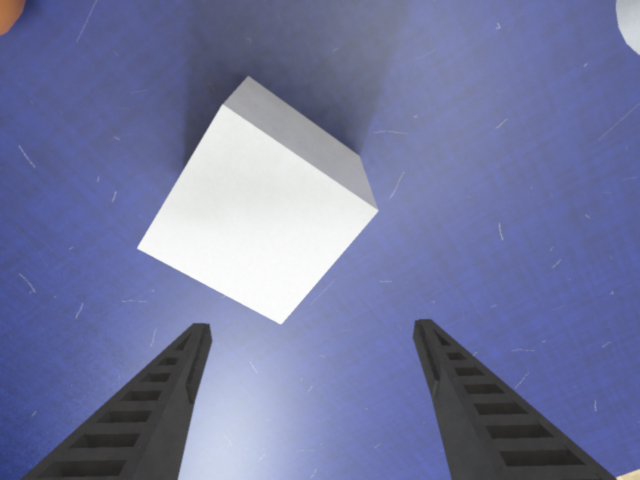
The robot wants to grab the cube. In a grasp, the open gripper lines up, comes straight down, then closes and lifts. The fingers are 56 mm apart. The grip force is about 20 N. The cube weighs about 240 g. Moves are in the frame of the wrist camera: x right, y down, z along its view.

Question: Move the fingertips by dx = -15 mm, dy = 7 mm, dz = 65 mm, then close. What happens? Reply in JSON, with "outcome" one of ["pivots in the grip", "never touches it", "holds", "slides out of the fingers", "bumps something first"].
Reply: {"outcome": "slides out of the fingers"}
